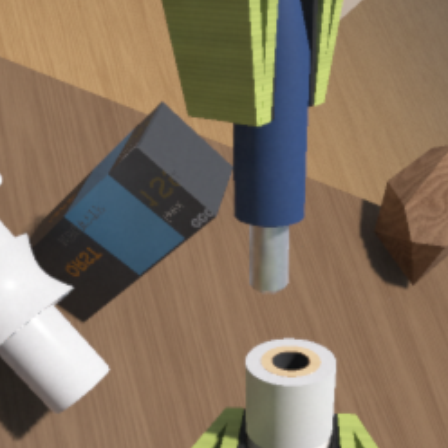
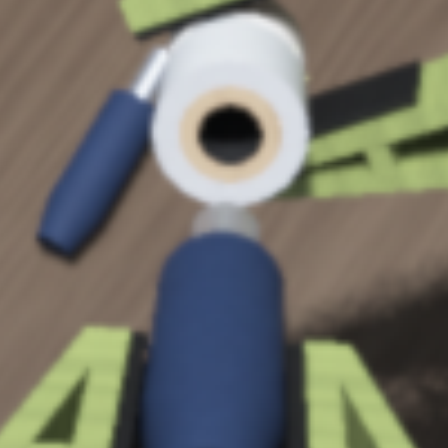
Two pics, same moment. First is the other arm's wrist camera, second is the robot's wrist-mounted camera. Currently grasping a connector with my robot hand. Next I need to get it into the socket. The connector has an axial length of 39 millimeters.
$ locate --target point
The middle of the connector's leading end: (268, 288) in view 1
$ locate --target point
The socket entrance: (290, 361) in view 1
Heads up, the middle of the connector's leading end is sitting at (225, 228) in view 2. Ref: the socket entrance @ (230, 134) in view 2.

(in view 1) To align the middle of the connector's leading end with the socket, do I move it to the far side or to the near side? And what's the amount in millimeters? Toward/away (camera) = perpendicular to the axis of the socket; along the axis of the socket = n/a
Near side, 1.8 mm

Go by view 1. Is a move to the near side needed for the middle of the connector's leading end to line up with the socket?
Yes

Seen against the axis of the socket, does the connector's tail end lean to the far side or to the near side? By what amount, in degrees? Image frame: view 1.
0 degrees

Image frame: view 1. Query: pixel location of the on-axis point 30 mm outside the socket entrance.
(296, 161)

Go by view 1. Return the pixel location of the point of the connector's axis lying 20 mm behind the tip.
(269, 148)

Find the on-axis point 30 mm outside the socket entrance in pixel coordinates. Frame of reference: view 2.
(219, 289)

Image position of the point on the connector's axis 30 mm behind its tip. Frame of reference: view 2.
(212, 417)

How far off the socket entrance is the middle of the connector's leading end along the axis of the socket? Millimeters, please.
11.1 mm

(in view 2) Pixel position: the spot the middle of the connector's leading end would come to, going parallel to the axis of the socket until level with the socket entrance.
(228, 176)

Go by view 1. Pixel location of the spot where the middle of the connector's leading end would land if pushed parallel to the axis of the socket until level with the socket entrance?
(267, 354)
